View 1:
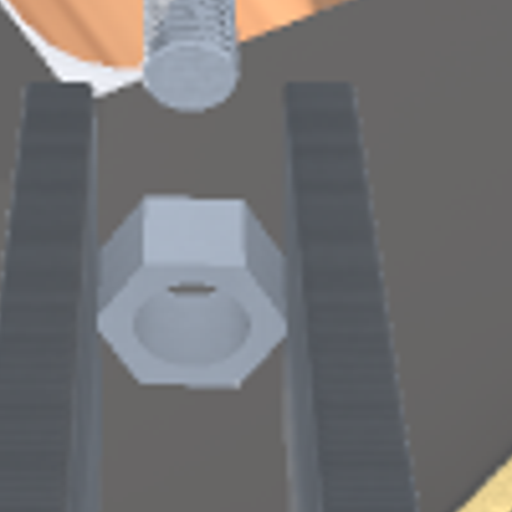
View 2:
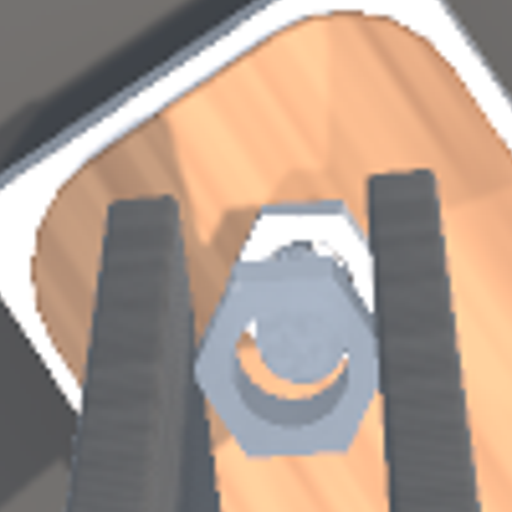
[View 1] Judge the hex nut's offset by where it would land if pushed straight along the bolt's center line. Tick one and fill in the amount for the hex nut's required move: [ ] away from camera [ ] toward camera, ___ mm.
Toward camera, 3 mm
